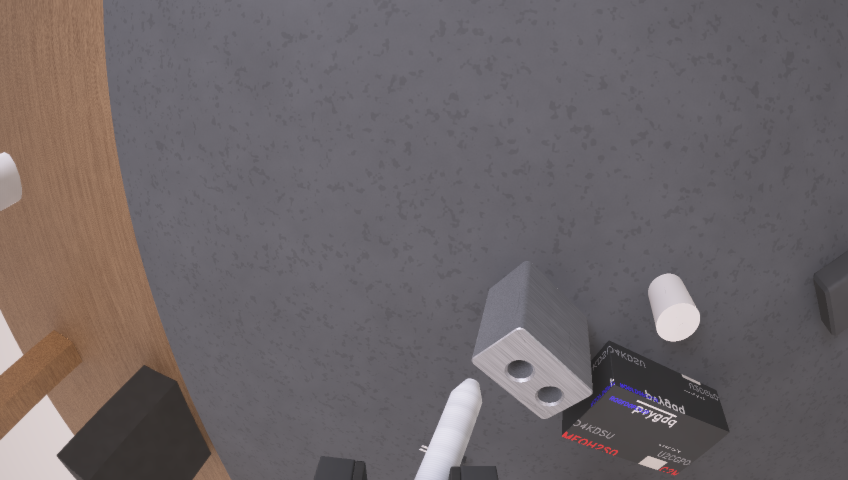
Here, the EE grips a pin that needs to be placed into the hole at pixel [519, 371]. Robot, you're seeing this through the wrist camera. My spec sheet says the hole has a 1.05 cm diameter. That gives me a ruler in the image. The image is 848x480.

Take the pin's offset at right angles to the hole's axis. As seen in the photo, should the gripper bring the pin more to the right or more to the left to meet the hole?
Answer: It should bring it more to the right.
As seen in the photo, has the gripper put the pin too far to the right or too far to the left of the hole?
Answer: It has put it too far to the left.
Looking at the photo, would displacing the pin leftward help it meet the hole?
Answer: No
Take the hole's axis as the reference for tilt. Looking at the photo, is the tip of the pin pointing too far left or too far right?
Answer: It's pointing too far right.
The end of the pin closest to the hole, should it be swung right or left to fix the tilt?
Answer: It should be swung left.
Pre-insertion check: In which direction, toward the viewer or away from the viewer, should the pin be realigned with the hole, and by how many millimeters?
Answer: Away from the viewer, 28.4 mm
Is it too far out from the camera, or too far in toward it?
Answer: Too far in toward the camera, 28.4 mm.
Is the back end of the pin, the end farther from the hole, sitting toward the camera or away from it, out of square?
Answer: Away from it
